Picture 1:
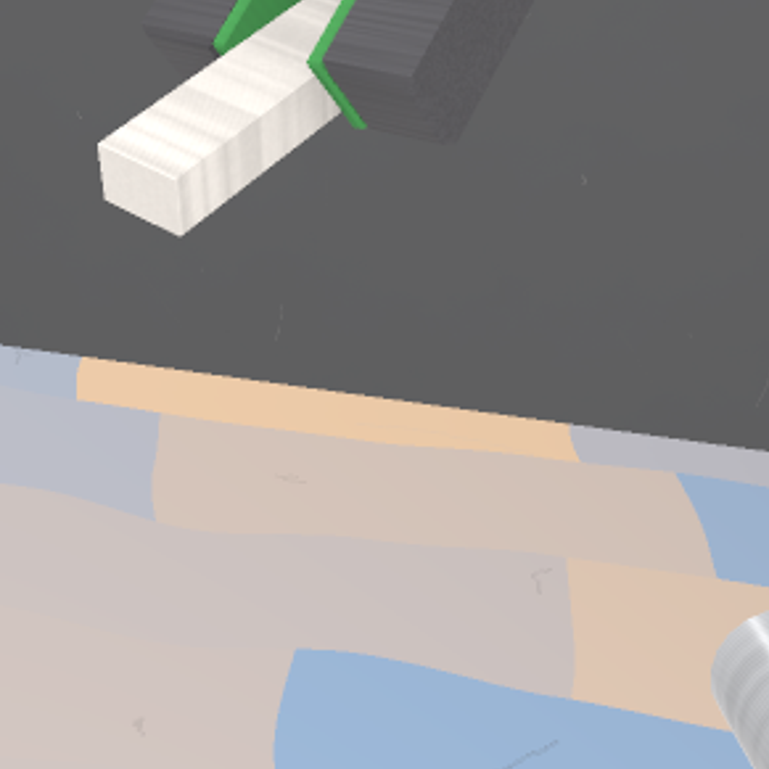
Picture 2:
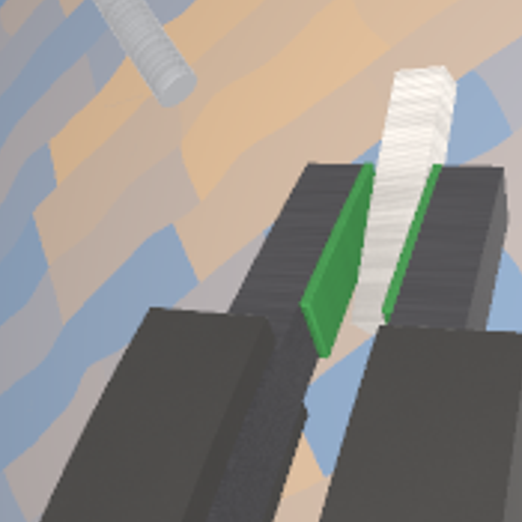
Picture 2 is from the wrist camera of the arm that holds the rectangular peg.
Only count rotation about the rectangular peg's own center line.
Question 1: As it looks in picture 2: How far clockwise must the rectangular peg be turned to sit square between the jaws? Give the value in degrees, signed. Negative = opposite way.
10.0
